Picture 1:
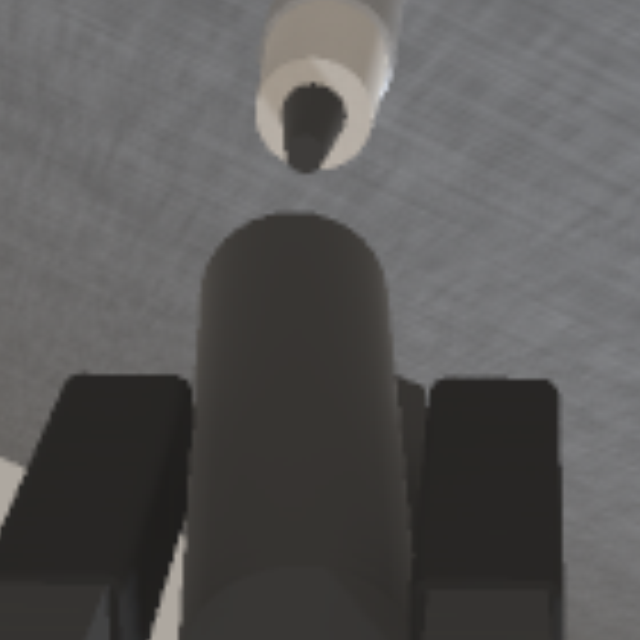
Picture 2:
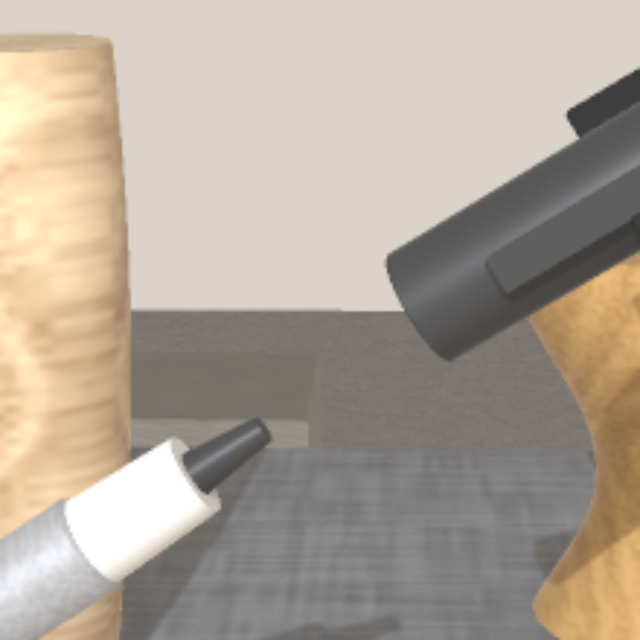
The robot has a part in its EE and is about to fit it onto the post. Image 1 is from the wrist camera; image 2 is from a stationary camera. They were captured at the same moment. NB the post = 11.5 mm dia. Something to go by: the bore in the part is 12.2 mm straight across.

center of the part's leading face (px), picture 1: x=294, y=297
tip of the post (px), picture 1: x=305, y=154
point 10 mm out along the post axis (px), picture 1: x=295, y=197
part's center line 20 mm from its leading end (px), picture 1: x=296, y=412
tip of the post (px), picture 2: x=264, y=429
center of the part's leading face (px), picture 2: x=418, y=308
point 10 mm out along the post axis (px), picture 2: x=333, y=383
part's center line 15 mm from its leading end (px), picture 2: x=528, y=243
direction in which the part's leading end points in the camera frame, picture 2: [-0.83, 0.51, 0.24]
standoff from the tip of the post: 2.37 cm
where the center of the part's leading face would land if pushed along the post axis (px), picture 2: x=251, y=418
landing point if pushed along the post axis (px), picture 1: x=316, y=187
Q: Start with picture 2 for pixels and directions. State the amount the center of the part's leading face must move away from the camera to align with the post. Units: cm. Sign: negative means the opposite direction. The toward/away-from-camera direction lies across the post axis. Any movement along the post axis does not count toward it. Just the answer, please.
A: +0.24
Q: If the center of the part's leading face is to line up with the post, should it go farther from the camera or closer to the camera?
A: farther
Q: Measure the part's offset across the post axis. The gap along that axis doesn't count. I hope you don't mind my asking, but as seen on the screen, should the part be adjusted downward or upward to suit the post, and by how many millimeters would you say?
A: Downward, 1.8 mm
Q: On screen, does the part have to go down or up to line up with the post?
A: Down
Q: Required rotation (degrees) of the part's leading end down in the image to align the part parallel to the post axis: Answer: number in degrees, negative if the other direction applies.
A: +2
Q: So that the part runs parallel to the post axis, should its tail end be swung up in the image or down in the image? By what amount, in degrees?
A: 2° up
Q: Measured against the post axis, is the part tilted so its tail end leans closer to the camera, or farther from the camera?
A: closer
